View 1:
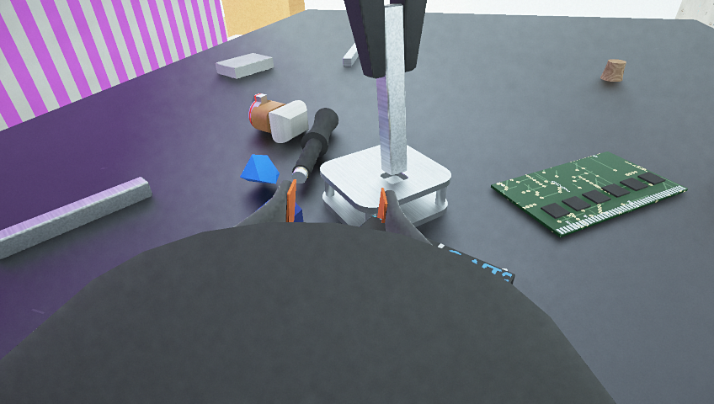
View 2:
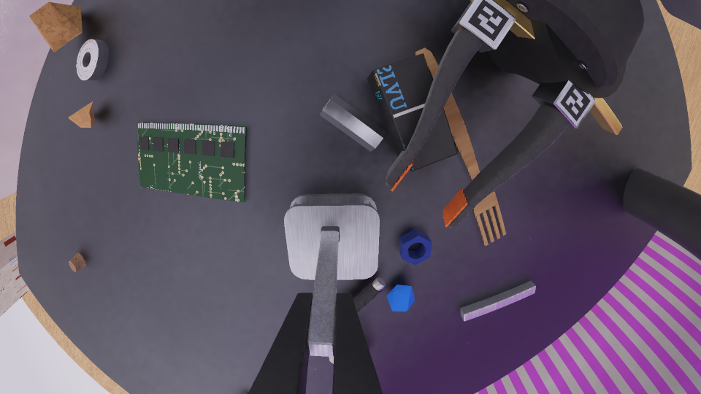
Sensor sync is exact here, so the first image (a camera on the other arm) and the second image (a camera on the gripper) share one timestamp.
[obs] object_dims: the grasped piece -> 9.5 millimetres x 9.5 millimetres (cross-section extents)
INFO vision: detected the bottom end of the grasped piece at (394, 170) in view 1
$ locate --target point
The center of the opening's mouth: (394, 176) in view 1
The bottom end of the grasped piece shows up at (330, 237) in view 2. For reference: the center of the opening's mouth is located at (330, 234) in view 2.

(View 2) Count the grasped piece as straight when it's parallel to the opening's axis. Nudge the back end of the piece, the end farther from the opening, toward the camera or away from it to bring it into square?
Toward the camera
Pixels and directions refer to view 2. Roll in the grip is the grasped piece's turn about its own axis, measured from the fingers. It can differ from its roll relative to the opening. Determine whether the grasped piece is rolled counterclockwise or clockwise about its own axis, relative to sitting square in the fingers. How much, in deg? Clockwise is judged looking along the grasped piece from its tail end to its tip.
2.6° clockwise
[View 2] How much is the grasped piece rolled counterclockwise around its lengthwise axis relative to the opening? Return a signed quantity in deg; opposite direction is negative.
-2.6
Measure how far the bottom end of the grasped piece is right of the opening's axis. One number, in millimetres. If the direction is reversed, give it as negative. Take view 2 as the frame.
0
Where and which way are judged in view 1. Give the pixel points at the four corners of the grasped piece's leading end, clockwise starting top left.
(382, 170), (396, 165), (406, 171), (391, 175)
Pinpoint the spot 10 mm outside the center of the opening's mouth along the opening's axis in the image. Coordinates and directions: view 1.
(394, 158)
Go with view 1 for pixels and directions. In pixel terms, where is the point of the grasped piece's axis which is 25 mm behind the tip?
(392, 119)
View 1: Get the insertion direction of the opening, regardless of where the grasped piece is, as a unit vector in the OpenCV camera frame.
[0.02, 0.83, 0.56]
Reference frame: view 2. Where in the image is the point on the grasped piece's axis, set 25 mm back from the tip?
(327, 266)
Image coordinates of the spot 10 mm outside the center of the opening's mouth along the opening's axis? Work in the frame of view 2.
(329, 243)
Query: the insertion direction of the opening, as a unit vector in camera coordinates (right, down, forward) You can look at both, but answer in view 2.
[-0.01, -0.32, 0.95]
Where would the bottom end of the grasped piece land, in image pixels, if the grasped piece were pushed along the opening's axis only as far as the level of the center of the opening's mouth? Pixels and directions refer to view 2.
(330, 234)
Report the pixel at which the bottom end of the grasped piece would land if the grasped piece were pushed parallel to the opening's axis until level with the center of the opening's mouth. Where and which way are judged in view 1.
(394, 176)
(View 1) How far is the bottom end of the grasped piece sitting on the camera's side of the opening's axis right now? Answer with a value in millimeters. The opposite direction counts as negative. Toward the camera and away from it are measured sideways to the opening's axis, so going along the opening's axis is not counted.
0
